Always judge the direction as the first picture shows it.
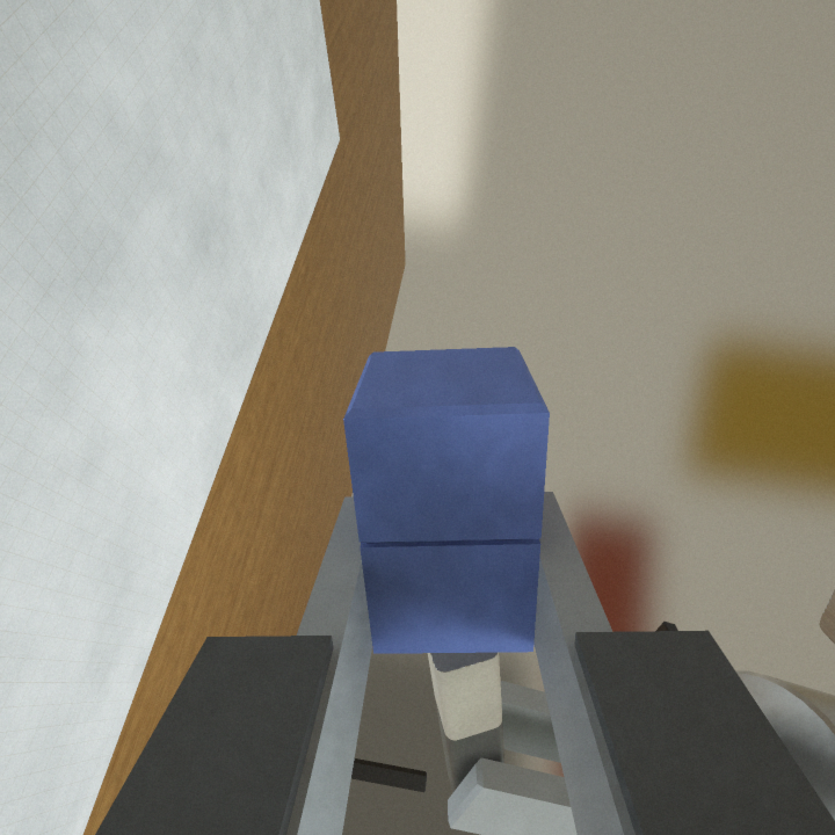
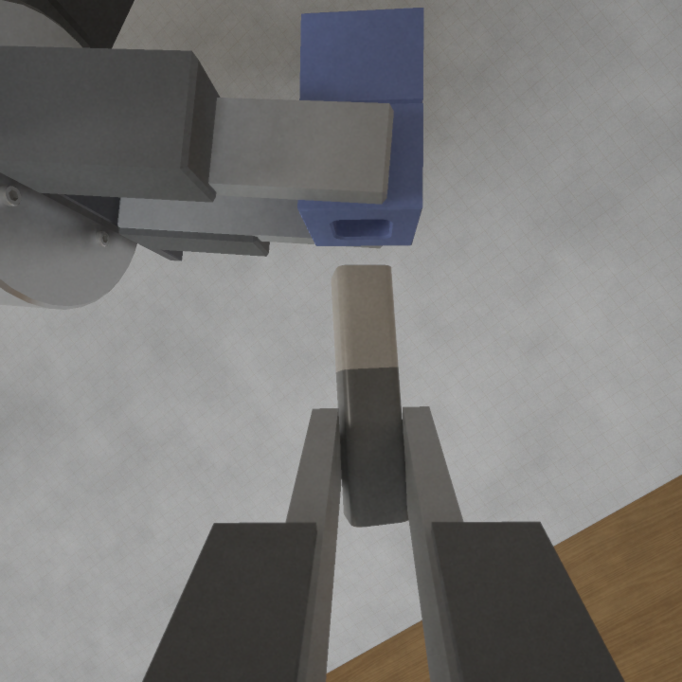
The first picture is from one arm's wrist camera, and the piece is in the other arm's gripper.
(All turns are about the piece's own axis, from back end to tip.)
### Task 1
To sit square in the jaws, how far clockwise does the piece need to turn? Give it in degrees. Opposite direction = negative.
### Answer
13.8
